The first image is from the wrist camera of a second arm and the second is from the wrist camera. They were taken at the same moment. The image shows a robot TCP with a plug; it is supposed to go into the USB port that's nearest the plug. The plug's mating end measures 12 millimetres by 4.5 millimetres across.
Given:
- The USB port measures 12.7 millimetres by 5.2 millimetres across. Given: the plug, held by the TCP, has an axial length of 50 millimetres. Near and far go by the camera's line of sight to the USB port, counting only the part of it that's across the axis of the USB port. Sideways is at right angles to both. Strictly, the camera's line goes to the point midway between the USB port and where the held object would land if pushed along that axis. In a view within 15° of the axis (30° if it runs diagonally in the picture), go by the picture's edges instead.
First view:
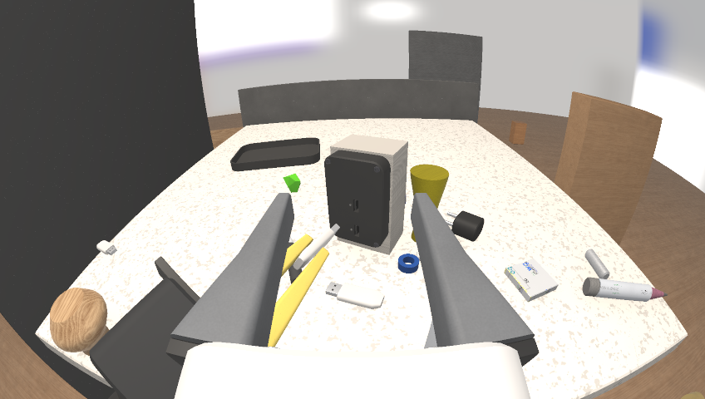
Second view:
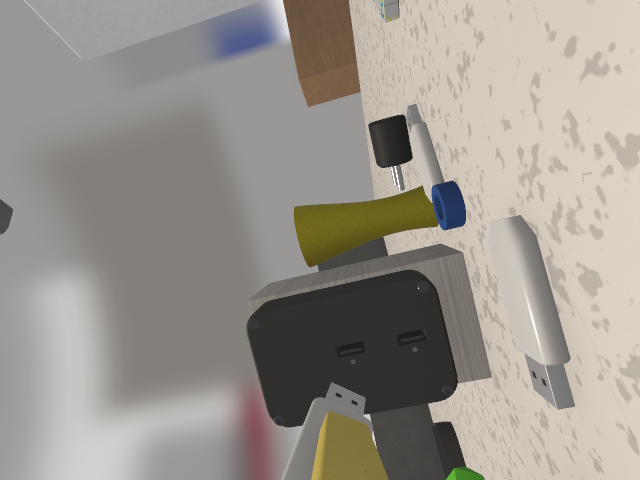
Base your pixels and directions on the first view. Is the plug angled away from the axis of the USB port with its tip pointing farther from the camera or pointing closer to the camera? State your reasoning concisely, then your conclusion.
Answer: If it were straight, the plug would be seen about 47° from end-on
It's seen about 42° from end-on
Its tail end leans 47 - 42 = 5° closer to the camera, so its tip points farther from the camera
So: Farther
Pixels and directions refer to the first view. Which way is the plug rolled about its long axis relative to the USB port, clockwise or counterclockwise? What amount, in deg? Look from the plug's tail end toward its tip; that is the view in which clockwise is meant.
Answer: 34° clockwise
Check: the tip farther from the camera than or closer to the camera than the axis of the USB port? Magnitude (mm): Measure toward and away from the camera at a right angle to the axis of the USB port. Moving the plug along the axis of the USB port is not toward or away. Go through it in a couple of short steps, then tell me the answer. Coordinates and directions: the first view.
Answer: The first view: tip at [334, 229], USB port at [355, 206]
The second view: tip at [346, 395], USB port at [350, 349]
Let g be the gap along the axis, d the offset away from the first view's camera, and s the offset to the right in the first view
s ≈ 1.0 mm
In the first view it looks 24.9 mm out along the axis: 0.65 g + 0.76 d = 24.9
In the second view it looks -0.4 mm across the axis (right is positive): 0.93 d + 0.36 s = -0.4
Solving: g = 39.3 mm, d = -0.8 mm
So: 0.8 mm closer
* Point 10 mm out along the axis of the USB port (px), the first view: [350, 211]
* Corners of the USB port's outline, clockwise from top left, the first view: [352, 199], [358, 200], [358, 212], [353, 211]
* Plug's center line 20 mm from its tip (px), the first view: [321, 242]
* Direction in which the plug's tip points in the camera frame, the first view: [0.44, -0.38, 0.81]
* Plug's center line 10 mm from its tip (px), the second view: [342, 413]
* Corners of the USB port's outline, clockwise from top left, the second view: [334, 346], [362, 341], [365, 352], [337, 358]
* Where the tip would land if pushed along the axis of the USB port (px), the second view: [349, 347]
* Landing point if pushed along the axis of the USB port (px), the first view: [357, 206]
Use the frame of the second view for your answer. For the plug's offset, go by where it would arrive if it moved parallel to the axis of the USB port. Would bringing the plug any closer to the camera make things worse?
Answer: Yes
